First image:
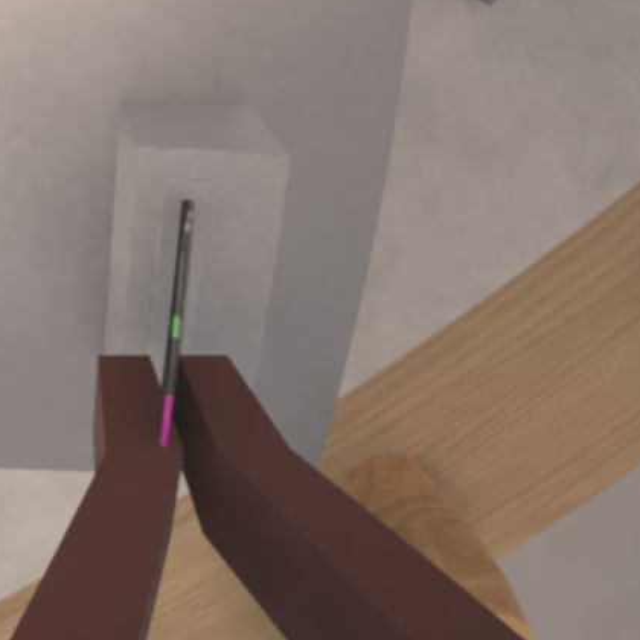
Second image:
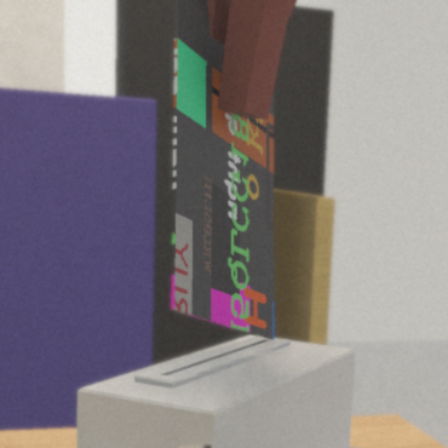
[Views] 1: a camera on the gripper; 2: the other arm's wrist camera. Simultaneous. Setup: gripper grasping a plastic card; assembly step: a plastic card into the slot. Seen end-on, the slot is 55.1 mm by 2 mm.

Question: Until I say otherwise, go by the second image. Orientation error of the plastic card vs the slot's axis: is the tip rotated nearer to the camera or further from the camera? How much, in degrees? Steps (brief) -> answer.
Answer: If it were straight, the plastic card would be seen about 80° from end-on
It's seen about 99° from end-on
Its rear end leans 99 - 80 = 19° further from the camera, so its tip points nearer to the camera
Answer: 19 deg nearer
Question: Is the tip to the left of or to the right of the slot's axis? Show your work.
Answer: Tip at [228, 326], slot at [221, 355]
Gap along the axis ≈ 7.7 mm
Pushed straight in, it lands at [227, 354]
Its miss has a component of 5.9 px to the right
Scale that way ≈ 3.8 px/mm
Offset = 5.9 / 3.8 = 1.6 mm
Answer: Right
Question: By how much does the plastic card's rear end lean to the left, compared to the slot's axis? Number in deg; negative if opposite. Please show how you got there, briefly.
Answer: Tip at [228, 326]
50 mm back along its center line: [228, 144]
If it were straight, that would be at [234, 131]
The difference has a component of 5.7 px to the left
At about 3.84 px/mm, that's 5.7 / 3.84 = 1.5 mm
Its rear end leans asin(1.5 / 50) = 2° that way, so its tip points to the right
Answer: 2
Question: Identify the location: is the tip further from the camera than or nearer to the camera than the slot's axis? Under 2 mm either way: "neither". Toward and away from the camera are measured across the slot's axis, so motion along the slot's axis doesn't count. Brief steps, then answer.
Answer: The second image: tip at [228, 326], slot at [221, 355]
The first image: tip at [183, 317], slot at [174, 308]
Let g be the gap along the axis, d the offset away from the second image's camera, and s the offset to the right in the second image
s ≈ 1.6 mm
In the second image it looks 7.8 mm out along the axis: 0.98 g + 0.21 d = 7.8
In the first image it looks 2.5 mm out along the axis: 0.49 g - 0.86 d - 0.15 s = 2.5
Solving: g = 7.7 mm, d = 1.2 mm
Answer: neither
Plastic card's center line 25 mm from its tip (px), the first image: [179, 344]
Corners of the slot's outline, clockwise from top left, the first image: [181, 201], [190, 201], [166, 402], [159, 402]
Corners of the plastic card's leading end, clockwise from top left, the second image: [174, 310], [177, 310], [272, 339], [269, 339]
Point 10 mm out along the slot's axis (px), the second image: [222, 318]
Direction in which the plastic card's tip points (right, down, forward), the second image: [0.01, 0.99, -0.13]
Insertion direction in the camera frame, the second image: [-0.06, 0.98, 0.20]
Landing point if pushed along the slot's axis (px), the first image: [178, 301]
